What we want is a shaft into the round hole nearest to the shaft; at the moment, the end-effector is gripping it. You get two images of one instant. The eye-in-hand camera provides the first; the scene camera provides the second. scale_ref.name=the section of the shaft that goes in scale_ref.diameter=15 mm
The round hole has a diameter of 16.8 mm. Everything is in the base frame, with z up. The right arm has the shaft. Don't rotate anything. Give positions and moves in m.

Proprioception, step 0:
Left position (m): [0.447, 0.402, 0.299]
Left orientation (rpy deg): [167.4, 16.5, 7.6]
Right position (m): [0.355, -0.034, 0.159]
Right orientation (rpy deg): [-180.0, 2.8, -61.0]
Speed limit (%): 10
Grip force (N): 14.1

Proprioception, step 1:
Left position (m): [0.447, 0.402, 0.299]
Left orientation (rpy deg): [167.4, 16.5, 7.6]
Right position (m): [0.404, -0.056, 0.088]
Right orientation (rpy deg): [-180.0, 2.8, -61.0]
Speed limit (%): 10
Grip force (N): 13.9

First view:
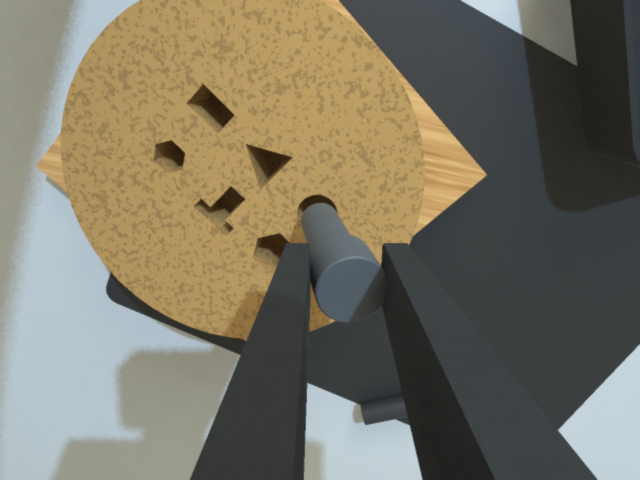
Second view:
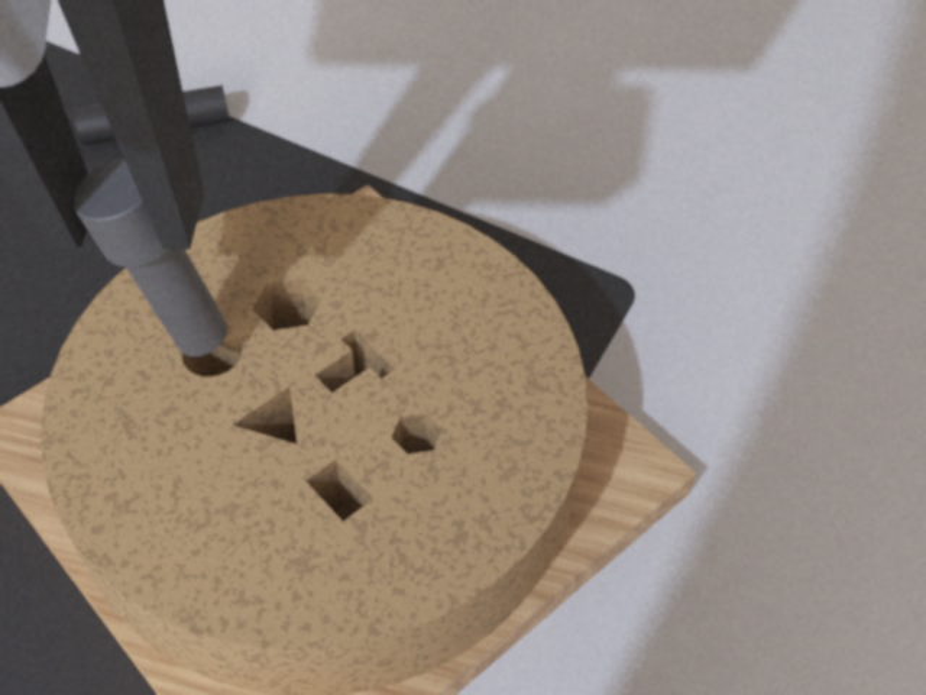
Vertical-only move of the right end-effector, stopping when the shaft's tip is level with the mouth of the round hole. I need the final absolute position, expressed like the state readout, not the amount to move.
[0.404, -0.056, 0.082]
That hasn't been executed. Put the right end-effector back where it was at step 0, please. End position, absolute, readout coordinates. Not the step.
[0.355, -0.034, 0.159]
